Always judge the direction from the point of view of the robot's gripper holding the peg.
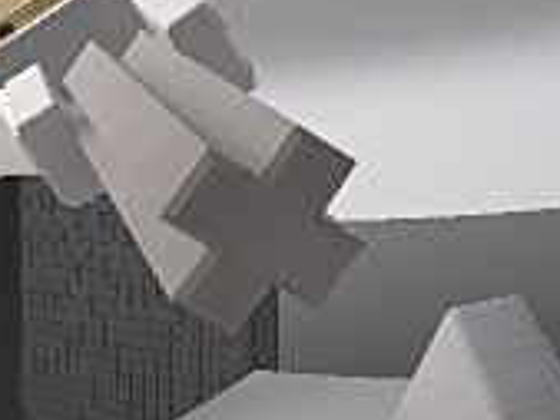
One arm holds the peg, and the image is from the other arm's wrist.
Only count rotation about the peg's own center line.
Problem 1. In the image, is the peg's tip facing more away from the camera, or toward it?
toward

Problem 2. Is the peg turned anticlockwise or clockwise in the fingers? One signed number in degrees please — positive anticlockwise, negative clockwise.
-22
